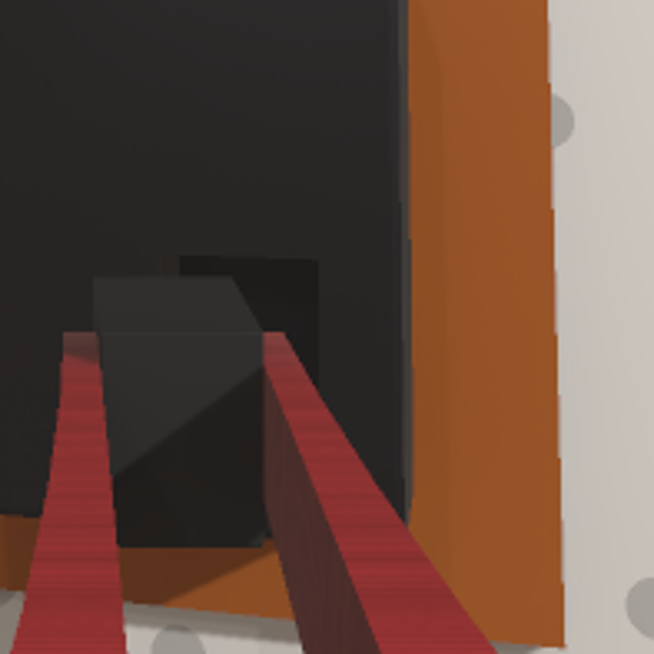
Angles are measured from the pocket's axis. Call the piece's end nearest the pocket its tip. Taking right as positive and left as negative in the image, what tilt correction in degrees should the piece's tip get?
16°

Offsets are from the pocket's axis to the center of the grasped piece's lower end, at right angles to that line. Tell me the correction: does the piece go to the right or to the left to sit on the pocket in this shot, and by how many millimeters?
To the right, 4 millimeters

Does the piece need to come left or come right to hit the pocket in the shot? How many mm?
Right, 4 mm

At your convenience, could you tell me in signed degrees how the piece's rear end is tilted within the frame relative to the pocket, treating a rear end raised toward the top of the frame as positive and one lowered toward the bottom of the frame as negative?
-9°

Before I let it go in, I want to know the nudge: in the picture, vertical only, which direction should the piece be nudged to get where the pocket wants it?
Down

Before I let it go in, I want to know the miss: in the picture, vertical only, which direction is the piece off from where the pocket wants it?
Up

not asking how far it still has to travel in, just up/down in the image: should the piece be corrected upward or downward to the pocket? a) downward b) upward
a
